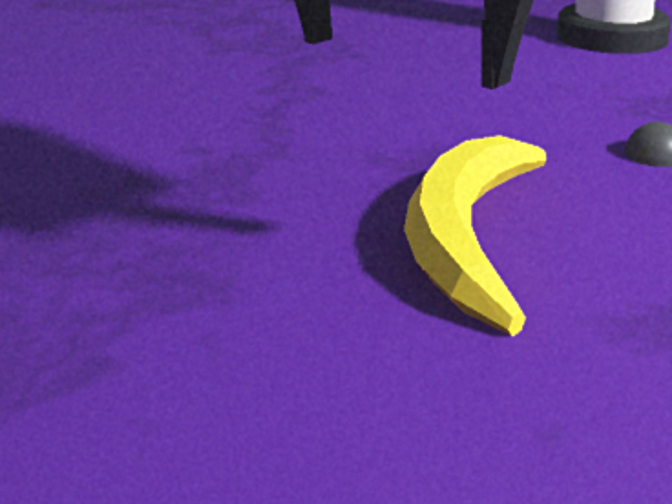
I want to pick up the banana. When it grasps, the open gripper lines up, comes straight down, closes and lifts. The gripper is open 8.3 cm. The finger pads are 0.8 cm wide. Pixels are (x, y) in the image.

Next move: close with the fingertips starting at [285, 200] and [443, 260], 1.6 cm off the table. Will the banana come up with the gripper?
No.
